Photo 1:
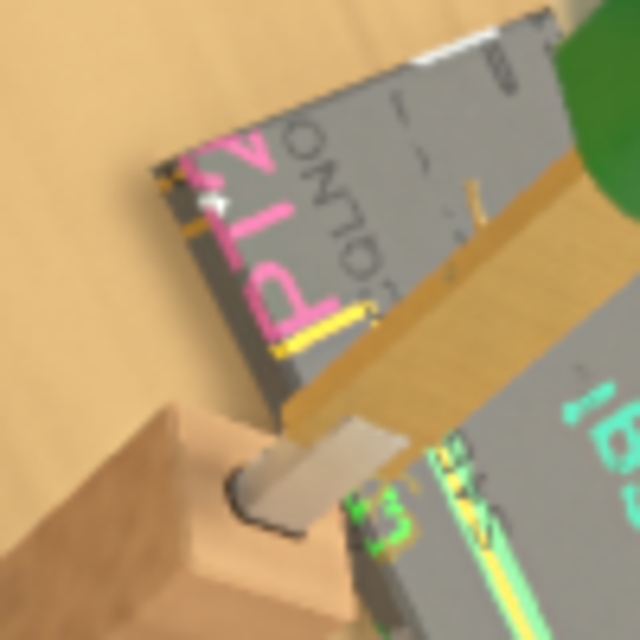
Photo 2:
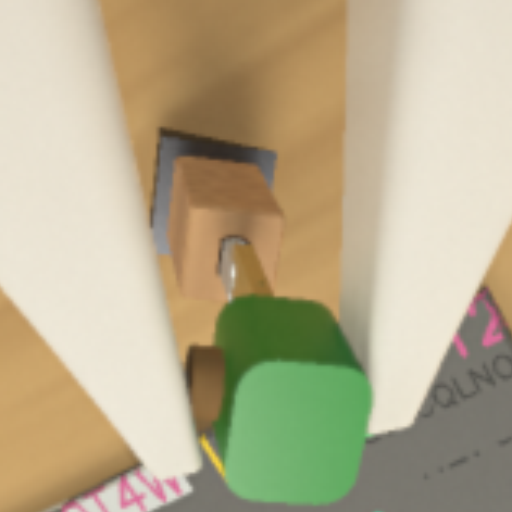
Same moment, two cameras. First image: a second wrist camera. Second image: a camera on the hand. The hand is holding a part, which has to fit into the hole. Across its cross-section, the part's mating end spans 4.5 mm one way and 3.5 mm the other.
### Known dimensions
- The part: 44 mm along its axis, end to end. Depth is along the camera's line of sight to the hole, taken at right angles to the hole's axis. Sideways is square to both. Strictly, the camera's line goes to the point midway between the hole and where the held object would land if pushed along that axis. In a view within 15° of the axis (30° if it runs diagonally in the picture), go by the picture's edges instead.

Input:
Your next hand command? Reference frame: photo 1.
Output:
It's lined up and straight, so guide it straight in.
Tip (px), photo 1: (268, 504)
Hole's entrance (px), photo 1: (266, 506)
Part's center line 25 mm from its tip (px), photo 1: (601, 215)
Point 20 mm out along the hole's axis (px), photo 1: (526, 280)
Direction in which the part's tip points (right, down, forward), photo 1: [-0.70, 0.55, 0.46]
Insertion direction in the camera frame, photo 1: [-0.70, 0.55, 0.46]
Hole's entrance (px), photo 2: (232, 257)
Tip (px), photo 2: (232, 258)
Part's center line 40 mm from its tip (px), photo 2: (290, 415)
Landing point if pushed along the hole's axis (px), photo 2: (232, 257)
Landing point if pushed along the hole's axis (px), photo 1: (266, 506)
